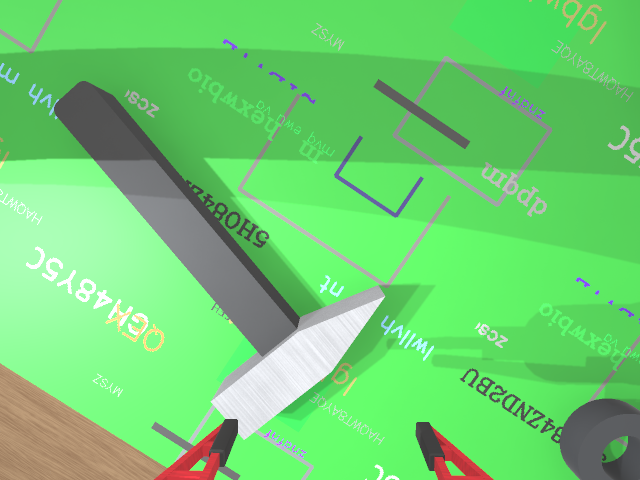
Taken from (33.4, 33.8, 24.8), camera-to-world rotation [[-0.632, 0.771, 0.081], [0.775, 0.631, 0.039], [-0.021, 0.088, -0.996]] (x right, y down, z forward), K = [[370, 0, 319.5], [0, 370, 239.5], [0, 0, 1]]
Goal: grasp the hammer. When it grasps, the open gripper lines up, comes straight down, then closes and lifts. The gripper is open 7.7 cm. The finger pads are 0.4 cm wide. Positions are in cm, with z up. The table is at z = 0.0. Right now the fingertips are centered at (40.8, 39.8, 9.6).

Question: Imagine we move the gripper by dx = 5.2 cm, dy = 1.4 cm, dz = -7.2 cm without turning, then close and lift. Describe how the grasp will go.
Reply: A finger catches its edge, and pushes it aside.

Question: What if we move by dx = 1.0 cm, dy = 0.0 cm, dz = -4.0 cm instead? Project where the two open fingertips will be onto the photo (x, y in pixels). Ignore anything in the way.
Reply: (244, 397) and (385, 399)

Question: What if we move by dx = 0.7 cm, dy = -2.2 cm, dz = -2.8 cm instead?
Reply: (209, 375) and (359, 377)

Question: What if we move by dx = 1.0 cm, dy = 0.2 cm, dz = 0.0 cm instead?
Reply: (227, 446) and (403, 449)

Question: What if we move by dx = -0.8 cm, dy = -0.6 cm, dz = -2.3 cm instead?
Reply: (250, 378) and (406, 381)
